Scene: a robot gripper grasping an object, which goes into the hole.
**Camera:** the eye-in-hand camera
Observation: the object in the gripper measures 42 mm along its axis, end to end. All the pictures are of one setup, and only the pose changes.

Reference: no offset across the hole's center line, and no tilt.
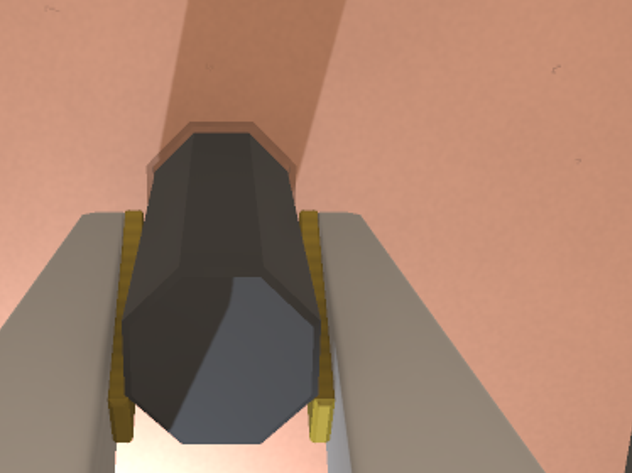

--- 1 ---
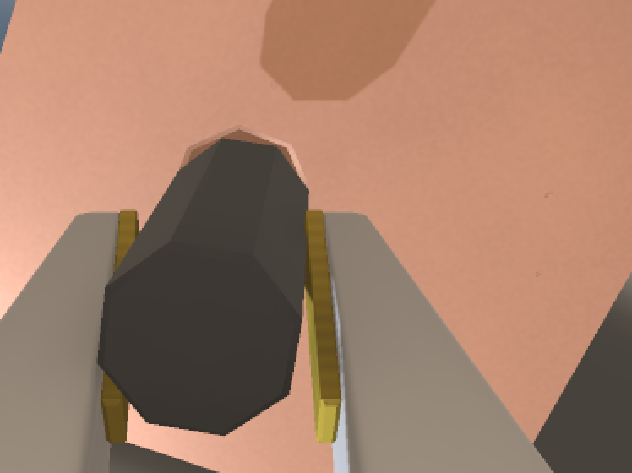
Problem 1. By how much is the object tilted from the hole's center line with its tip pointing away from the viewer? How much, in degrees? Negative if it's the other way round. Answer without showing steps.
+4
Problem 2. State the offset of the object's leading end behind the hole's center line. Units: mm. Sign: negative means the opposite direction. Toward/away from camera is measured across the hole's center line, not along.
-3
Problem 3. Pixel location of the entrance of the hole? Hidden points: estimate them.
(240, 195)

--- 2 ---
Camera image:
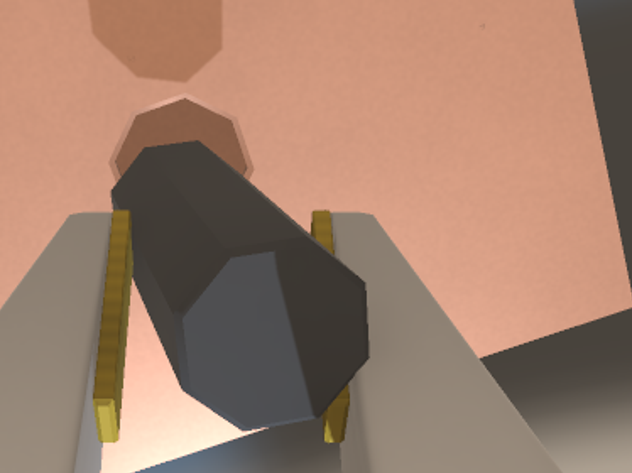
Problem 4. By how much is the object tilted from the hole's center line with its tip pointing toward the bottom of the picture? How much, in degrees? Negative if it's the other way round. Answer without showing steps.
+3
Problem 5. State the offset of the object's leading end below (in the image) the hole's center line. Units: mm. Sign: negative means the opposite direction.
+1
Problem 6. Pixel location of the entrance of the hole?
(181, 166)
